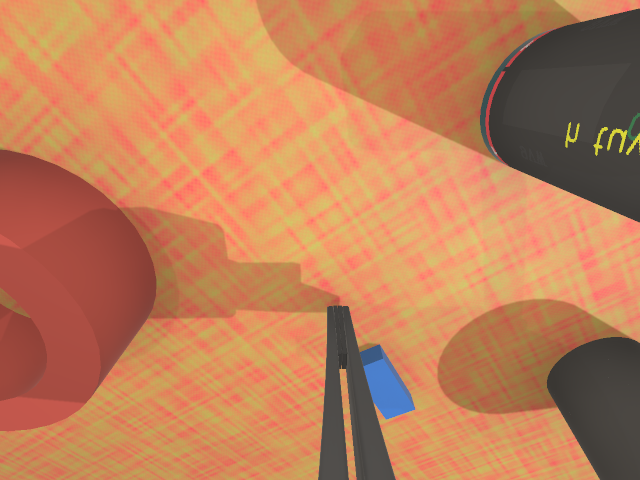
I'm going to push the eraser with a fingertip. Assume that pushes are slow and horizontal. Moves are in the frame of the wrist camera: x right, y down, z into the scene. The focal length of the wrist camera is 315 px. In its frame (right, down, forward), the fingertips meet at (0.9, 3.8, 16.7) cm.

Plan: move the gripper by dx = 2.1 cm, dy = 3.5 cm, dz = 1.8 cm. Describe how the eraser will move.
It slides along with almost no turn.
